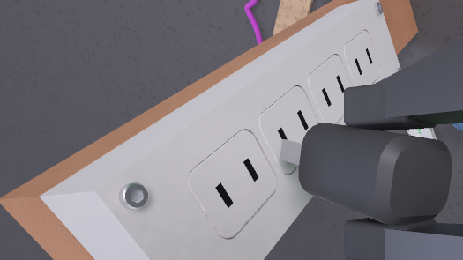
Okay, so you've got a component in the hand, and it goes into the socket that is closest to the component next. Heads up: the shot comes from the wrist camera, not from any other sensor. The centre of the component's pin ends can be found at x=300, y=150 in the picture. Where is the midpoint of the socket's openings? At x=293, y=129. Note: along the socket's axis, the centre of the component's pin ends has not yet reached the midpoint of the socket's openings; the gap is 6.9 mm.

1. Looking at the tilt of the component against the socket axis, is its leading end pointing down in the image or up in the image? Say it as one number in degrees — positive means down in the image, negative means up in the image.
-11.1
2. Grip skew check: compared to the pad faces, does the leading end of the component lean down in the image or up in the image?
up
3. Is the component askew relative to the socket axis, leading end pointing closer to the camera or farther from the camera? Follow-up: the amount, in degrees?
farther, 21.1°
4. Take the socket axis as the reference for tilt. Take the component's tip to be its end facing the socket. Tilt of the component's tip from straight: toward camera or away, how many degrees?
Away, 21.1°
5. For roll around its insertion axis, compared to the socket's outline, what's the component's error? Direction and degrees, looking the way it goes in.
Clockwise 35.1°
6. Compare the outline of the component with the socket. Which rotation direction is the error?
Clockwise
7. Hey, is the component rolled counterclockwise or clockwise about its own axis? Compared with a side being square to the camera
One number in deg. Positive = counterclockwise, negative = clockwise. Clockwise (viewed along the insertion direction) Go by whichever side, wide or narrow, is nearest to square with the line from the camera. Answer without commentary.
9.2
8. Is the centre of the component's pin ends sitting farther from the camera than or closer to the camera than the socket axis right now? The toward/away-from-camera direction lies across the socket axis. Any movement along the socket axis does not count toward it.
closer
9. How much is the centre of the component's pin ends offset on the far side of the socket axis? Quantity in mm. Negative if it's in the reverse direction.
-7.1
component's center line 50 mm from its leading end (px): x=411, y=179
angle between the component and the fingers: 18.6°
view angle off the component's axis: 32.6°
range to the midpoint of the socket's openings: 15.0 cm
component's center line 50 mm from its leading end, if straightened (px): x=446, y=132
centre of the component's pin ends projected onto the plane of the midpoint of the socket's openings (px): x=283, y=152
